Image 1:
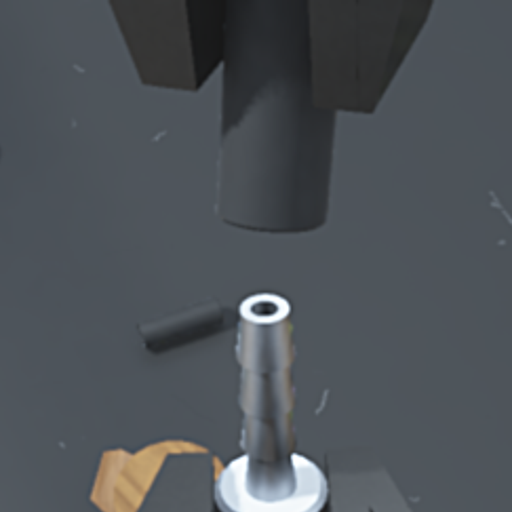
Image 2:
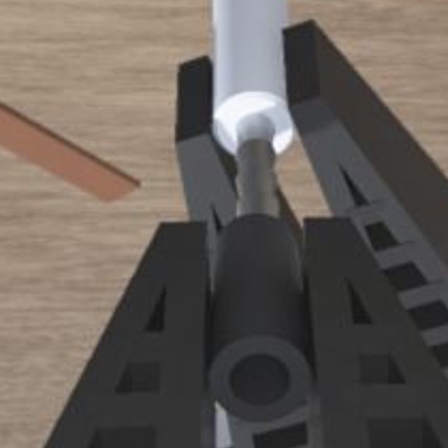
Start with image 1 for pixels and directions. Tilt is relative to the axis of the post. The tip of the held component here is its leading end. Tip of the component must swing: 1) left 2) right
2

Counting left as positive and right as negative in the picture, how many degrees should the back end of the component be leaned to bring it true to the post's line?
5°

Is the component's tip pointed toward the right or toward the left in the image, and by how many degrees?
Toward the left, 5°

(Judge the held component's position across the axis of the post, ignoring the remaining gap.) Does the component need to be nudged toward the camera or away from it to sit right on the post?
Toward it

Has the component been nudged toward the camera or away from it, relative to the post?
Away from it

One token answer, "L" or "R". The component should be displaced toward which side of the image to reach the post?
L

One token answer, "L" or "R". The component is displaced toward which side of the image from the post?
R

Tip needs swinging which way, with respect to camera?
Away from the camera.

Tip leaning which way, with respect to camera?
Toward the camera.

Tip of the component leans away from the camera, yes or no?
No
